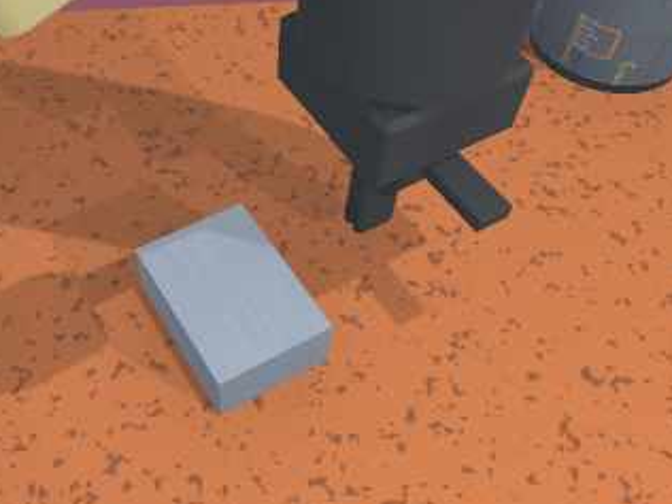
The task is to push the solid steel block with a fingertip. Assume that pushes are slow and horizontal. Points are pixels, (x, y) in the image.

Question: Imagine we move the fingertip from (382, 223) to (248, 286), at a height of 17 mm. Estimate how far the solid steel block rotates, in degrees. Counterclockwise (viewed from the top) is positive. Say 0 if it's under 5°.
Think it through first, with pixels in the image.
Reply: In the image, it goes mostly left.
The center of mass is at (231, 305). Projected to the push's height, it's at (231, 297).
The push's line passes through the center of mass.
Pushing left, through the center of mass, slides it with almost no turn.
Answer: 0
